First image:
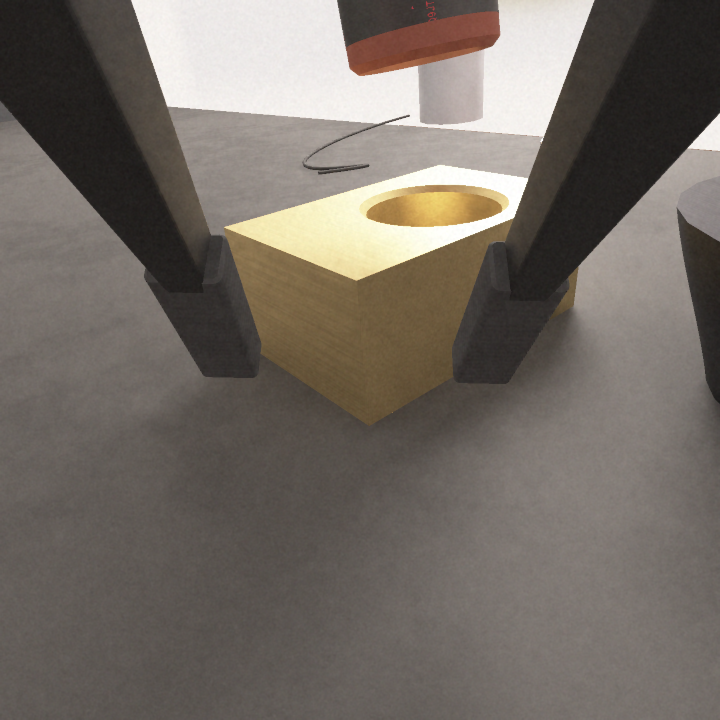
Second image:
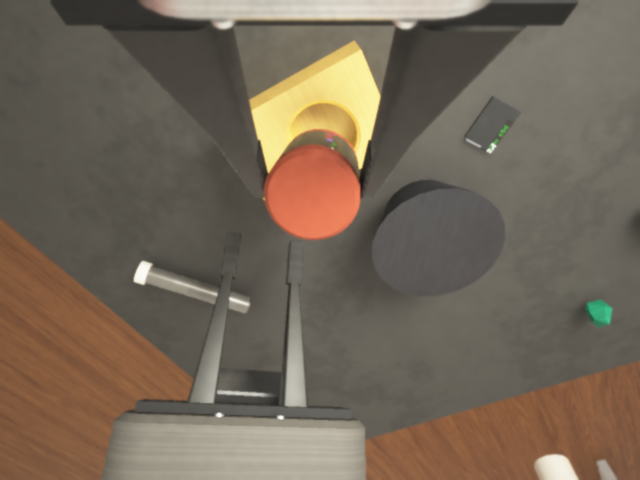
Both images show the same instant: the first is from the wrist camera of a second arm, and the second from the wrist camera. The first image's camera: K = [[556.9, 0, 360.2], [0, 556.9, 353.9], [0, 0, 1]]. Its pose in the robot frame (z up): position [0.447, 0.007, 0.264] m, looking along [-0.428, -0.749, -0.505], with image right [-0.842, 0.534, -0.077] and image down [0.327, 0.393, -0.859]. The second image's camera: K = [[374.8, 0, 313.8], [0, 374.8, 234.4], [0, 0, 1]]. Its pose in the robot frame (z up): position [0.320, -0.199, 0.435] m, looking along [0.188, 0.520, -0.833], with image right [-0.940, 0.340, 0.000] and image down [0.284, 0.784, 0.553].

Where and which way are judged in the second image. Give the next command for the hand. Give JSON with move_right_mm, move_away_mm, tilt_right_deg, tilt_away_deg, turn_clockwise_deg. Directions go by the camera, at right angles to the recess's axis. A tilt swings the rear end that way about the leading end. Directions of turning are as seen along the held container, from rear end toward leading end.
{"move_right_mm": 2.6, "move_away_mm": -1.6, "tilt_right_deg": 5, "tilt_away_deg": 8, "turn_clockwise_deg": 0}
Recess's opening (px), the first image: (433, 203)
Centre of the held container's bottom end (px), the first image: (424, 61)
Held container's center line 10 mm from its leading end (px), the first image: (418, 18)
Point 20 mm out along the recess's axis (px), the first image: (432, 133)
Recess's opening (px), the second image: (323, 138)
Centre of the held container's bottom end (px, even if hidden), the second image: (319, 167)
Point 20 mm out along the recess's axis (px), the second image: (323, 151)
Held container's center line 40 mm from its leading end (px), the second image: (312, 193)
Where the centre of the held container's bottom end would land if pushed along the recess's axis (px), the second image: (319, 141)
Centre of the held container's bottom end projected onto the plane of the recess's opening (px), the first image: (426, 205)
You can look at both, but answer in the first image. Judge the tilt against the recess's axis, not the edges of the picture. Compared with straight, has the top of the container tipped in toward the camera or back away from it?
It has tipped 6 degrees back away from the camera.
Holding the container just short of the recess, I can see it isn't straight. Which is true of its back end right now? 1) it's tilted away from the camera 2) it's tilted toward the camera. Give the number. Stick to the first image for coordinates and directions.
1
